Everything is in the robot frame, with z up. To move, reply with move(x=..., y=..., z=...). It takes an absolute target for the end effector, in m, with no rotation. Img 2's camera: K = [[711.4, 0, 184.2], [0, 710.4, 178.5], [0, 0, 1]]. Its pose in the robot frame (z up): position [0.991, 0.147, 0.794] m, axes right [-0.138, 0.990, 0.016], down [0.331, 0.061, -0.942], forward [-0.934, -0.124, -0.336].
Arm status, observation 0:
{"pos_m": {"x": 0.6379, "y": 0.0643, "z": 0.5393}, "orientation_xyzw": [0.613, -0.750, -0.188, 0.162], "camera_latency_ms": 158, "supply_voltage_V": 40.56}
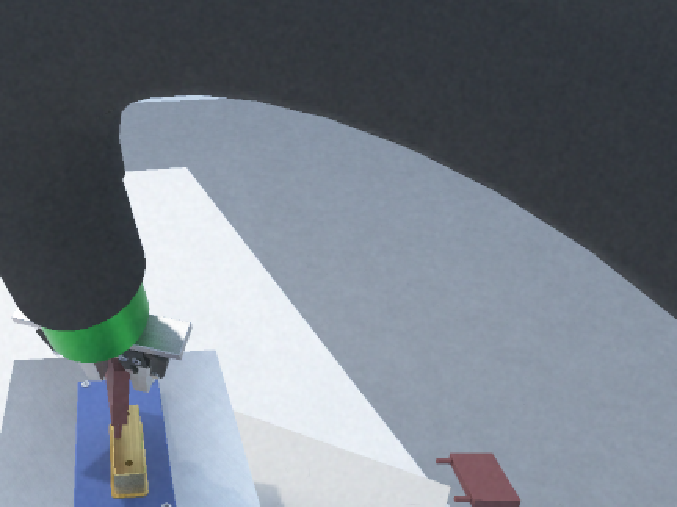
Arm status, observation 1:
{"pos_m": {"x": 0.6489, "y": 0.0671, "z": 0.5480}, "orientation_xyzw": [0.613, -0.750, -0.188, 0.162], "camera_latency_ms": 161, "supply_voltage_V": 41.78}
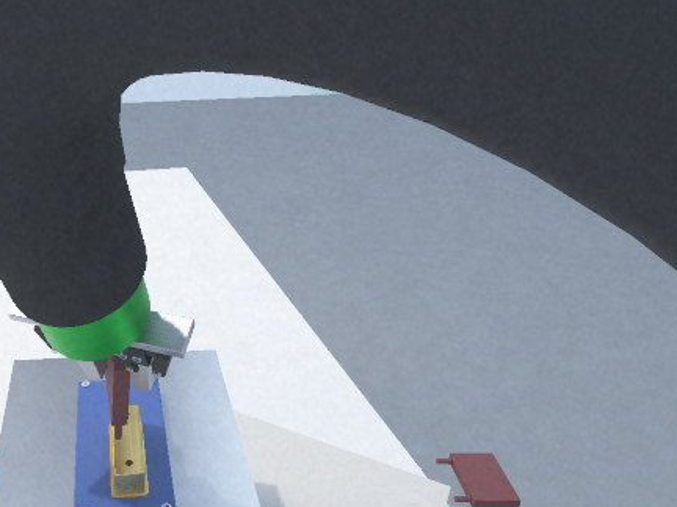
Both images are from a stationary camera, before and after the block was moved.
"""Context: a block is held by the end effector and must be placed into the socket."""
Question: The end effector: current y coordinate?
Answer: 0.0671 m

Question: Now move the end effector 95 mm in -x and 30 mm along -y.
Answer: move(x=0.5539, y=0.0371, z=0.5480)

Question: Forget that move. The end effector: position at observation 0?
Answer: {"x": 0.6379, "y": 0.0643, "z": 0.5393}
